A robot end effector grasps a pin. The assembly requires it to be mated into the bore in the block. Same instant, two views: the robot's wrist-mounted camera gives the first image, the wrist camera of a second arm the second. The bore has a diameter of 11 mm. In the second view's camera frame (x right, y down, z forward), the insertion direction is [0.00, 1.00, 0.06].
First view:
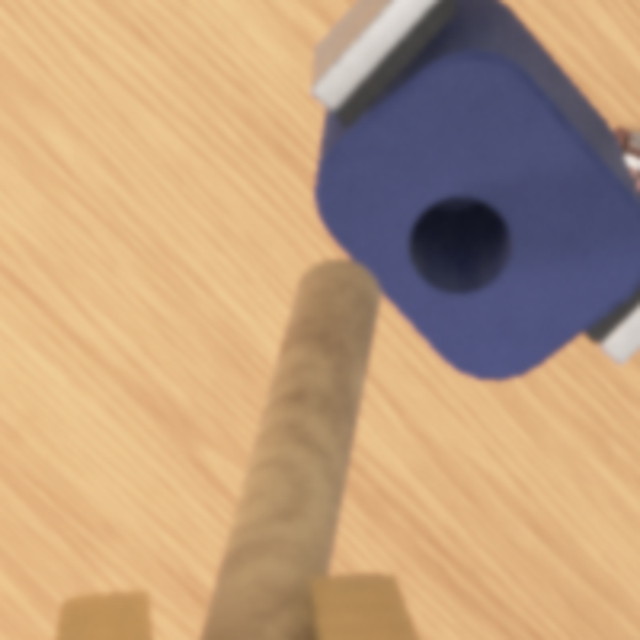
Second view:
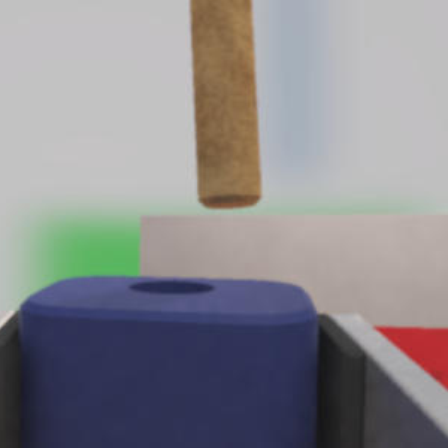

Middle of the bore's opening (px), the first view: (459, 245)
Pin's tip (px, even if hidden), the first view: (339, 292)
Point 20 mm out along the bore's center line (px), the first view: (465, 310)
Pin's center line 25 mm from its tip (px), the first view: (309, 421)
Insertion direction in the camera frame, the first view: [0.07, -0.33, 0.94]
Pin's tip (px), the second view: (229, 205)
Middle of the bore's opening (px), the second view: (171, 287)
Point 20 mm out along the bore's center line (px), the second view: (171, 127)
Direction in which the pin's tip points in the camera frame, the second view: [0.03, 0.99, -0.10]
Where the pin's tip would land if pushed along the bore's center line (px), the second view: (229, 277)
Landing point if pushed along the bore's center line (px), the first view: (342, 261)
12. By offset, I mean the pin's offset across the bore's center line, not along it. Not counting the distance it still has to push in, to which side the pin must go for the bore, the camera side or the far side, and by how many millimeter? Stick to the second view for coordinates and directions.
To the camera side, 10 mm.
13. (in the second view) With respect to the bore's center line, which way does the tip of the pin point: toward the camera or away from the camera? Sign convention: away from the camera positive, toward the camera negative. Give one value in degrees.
-9
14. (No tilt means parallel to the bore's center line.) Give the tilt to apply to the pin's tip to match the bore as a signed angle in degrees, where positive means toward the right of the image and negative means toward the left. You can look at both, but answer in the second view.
-3°
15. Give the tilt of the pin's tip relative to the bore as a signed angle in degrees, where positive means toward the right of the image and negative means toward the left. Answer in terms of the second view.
+3°
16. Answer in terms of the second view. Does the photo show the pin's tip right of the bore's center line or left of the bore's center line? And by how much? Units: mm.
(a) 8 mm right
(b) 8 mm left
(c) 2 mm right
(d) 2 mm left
a
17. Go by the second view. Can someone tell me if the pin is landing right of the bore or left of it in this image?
It's landing right of it.
